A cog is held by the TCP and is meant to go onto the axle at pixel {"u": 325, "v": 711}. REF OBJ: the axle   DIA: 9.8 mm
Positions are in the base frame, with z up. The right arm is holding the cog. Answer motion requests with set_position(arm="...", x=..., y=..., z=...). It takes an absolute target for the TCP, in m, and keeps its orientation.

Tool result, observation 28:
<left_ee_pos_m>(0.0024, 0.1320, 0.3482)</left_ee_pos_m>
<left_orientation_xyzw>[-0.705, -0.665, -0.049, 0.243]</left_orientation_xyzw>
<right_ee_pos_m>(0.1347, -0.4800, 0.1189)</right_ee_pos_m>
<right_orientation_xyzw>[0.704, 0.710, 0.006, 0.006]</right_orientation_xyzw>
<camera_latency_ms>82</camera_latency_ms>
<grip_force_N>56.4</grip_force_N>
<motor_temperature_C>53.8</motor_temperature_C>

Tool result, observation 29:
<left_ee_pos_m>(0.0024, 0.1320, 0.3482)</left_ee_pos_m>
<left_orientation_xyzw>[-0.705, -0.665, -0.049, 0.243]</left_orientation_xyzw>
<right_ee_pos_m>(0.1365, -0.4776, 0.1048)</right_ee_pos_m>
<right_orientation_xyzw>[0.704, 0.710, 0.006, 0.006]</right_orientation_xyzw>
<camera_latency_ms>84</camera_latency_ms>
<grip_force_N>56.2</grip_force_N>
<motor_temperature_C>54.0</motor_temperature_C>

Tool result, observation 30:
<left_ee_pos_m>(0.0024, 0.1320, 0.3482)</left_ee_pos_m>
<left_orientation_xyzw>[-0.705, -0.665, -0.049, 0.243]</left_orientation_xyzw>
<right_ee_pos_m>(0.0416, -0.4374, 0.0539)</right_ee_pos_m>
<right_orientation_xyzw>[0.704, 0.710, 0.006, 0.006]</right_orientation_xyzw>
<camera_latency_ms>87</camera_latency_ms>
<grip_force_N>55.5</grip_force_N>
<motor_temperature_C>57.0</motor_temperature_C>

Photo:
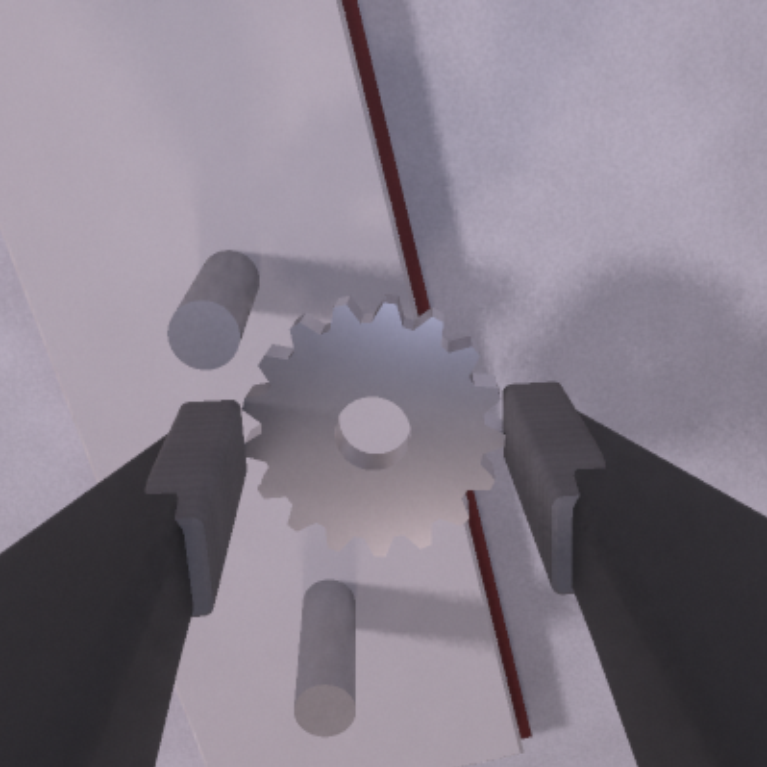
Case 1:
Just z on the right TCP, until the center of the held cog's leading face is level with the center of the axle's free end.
set_position(arm="right", x=0.0416, y=-0.4374, z=0.0518)
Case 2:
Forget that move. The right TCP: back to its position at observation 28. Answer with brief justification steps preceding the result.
Now at (0.0416, -0.4374, 0.0539)
Move by (0.0931, -0.0426, 0.0650)
x: 0.0416 + 0.0931 = 0.1347
y: -0.4374 - 0.0426 = -0.4800
z: 0.0539 + 0.0650 = 0.1189
=> set_position(arm="right", x=0.1347, y=-0.4800, z=0.1189)
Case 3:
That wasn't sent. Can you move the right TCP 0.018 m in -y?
set_position(arm="right", x=0.0416, y=-0.4554, z=0.0539)
